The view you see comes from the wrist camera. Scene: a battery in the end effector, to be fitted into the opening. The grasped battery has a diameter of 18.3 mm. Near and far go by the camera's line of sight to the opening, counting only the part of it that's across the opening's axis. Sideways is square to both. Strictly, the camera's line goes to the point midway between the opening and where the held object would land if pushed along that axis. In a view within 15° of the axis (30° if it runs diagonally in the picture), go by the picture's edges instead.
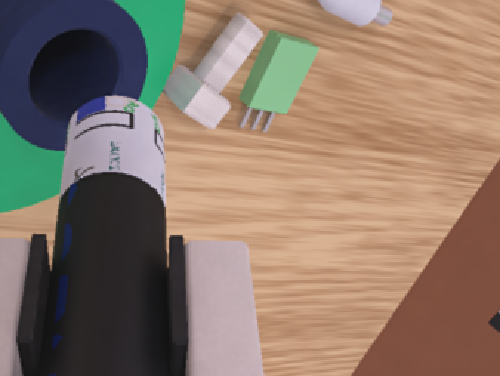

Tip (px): (115, 136)
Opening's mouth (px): (76, 78)
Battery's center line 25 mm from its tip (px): (111, 226)
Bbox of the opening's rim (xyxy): [30, 30, 120, 123]
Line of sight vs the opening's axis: 35°
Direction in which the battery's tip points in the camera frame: [0.00, -0.75, 0.66]
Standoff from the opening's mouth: 17.5 mm
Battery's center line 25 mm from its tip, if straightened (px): (180, 209)
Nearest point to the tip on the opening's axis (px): (114, 120)
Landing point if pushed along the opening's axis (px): (78, 94)
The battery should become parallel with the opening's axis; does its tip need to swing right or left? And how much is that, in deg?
25° left
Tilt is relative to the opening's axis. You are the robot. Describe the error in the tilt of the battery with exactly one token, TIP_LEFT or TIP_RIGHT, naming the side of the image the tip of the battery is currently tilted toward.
TIP_RIGHT
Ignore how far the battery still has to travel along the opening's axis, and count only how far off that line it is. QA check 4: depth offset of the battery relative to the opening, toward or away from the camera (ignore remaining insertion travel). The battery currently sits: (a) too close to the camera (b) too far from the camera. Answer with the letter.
b
